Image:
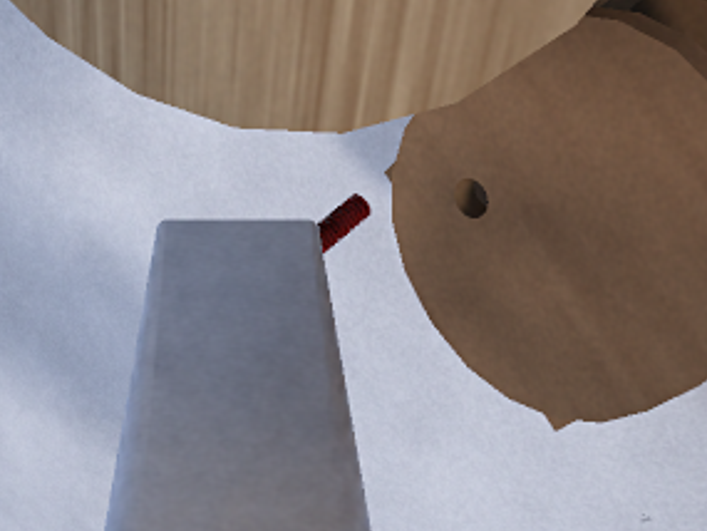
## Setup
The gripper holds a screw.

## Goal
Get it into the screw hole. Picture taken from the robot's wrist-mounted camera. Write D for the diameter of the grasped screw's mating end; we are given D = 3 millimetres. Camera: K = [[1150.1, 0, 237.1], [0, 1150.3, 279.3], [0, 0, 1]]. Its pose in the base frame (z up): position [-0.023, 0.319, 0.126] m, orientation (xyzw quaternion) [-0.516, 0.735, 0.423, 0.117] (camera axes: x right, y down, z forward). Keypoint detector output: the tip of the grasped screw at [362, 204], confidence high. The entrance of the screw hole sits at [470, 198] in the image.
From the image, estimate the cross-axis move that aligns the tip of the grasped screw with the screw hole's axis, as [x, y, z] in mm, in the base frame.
[-3.2, -5.2, 1.1]
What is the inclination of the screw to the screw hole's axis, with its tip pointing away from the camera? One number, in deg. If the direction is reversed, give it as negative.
-15
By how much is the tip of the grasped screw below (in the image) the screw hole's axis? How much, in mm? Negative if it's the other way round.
-4
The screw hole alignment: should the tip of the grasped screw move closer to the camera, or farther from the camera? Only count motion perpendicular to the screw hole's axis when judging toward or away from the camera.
Closer
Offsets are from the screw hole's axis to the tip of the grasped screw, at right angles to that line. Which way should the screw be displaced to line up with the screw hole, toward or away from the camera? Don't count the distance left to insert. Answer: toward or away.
toward
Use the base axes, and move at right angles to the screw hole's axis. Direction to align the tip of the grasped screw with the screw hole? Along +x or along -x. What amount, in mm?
-x, 3 mm
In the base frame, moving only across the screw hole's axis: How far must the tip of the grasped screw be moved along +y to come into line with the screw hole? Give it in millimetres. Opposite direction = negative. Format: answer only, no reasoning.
-5
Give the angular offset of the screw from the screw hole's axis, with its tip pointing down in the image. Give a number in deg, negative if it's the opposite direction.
-14
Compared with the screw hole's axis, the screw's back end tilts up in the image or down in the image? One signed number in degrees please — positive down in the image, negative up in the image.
14
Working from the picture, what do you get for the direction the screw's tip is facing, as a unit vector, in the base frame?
[0.10, -0.29, -0.95]
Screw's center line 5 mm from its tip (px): [329, 231]
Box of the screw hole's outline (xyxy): [454, 178, 488, 218]
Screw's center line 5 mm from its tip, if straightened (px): [329, 218]
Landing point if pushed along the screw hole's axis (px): [426, 176]
